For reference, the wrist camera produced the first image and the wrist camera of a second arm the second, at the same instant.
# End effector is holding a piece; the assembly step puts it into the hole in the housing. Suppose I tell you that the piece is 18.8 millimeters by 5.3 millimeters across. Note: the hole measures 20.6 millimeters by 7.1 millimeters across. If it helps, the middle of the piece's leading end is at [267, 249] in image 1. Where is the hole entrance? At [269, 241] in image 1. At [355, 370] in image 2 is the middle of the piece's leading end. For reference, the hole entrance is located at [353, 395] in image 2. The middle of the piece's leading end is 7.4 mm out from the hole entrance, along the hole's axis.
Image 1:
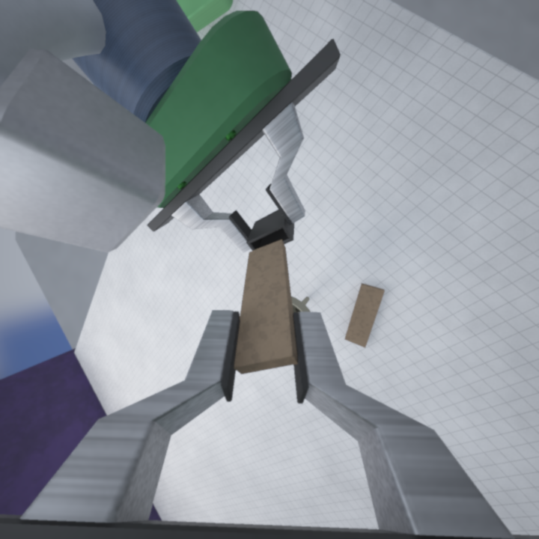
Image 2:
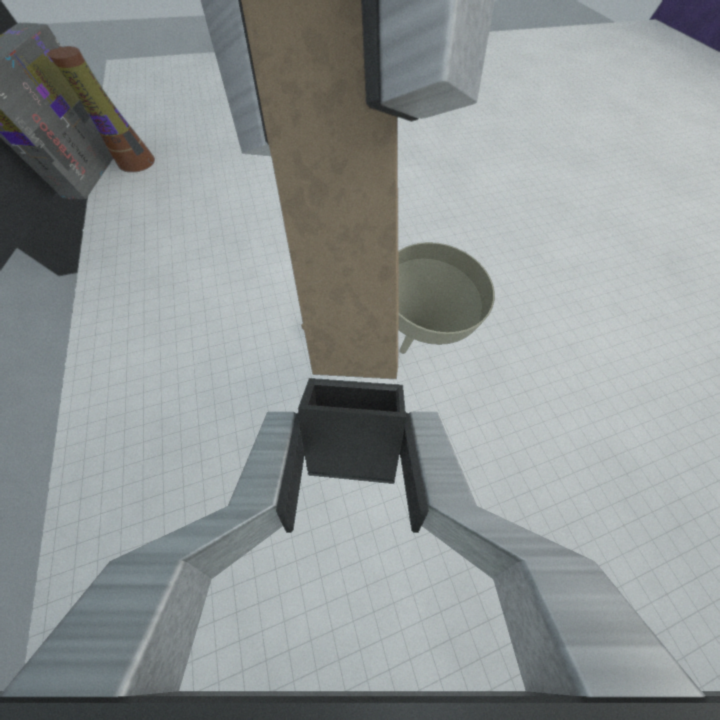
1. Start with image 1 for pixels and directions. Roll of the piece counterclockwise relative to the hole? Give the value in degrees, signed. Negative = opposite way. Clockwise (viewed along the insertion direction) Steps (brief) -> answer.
Across its leading end, its midline runs from [251, 255] to [283, 243]
Matched to the hole, that would run from [252, 257] to [282, 241]
So it's rolled about 7° clockwise
Final answer: -7
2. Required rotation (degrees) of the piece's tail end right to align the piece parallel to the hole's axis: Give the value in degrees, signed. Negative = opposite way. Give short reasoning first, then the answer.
Leading end at [267, 249]
50 mm back along its center line: [265, 338]
If it were straight, that would be at [245, 335]
The difference has a component of 19.8 px right
At about 3.1 px/mm, that's 19.8 / 3.1 = 6.4 mm
Its tail end leans asin(6.4 / 50) = 7° that way, so its leading end points left
Final answer: -7
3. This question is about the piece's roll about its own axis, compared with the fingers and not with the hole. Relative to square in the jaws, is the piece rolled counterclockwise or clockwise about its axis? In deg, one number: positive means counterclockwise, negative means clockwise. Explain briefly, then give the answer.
Across its leading end, its midline runs from [251, 255] to [283, 243]
Square in the fingers, that would run from [249, 249] to [285, 249]
So it's rolled about 26° counterclockwise
Final answer: 26
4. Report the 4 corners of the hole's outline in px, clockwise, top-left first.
[250, 243], [282, 228], [288, 239], [257, 253]
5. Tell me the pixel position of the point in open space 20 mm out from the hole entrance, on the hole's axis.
[263, 263]
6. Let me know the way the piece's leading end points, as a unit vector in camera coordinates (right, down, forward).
[0.02, -0.61, 0.79]
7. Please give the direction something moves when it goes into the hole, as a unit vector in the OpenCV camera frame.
[0.15, -0.60, 0.79]
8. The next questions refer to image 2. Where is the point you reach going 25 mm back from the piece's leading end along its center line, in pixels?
[344, 255]
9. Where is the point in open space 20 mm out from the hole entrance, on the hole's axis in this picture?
[354, 321]
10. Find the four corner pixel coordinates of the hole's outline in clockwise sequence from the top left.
[314, 382], [396, 388], [397, 410], [307, 403]
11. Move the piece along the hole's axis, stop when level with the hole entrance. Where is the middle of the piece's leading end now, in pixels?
[355, 395]
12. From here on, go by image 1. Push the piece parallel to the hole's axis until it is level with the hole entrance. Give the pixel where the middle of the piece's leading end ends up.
[268, 242]
